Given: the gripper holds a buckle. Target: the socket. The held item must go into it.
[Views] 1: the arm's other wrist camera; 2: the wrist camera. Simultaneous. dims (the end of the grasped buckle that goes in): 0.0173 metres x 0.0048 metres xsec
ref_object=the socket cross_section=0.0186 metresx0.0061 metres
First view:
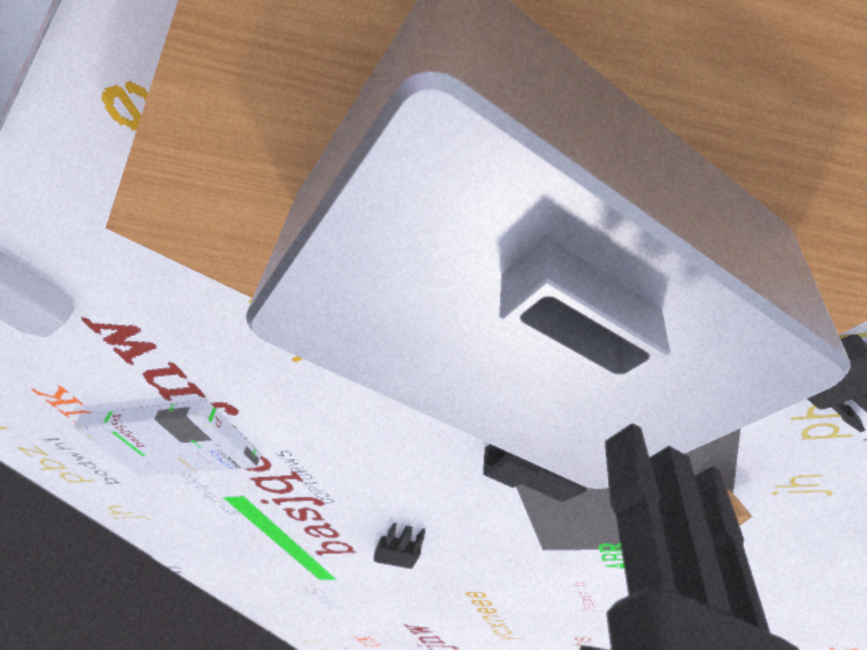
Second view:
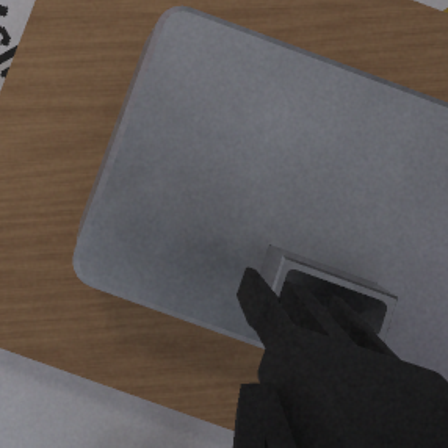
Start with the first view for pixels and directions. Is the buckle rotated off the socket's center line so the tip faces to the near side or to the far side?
far side
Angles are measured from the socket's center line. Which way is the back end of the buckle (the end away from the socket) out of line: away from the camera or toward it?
Toward it
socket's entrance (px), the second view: [333, 302]
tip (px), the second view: [289, 297]
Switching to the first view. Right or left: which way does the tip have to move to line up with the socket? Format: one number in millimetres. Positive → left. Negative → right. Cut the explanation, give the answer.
7.7
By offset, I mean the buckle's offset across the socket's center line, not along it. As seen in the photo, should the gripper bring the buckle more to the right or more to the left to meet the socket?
It should bring it more to the left.
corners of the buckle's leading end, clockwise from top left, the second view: [246, 266], [342, 298], [331, 328], [235, 296]
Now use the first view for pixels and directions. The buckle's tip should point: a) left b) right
b
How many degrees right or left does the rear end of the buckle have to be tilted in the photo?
3° left.
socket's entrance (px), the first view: [586, 337]
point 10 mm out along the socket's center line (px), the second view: [360, 324]
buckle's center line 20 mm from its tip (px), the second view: [348, 374]
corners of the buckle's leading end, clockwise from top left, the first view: [603, 441], [632, 422], [721, 471], [691, 487]
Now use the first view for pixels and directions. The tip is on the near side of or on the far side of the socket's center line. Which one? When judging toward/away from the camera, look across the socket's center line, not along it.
far side
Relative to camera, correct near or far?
Near
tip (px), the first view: [663, 456]
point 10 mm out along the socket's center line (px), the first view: [590, 401]
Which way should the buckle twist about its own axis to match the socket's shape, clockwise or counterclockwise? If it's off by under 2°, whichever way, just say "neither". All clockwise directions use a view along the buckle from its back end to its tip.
neither
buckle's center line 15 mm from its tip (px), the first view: [690, 573]
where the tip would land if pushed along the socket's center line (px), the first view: [650, 379]
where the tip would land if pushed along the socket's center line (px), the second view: [265, 274]
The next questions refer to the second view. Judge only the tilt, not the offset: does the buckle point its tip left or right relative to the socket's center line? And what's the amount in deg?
0°
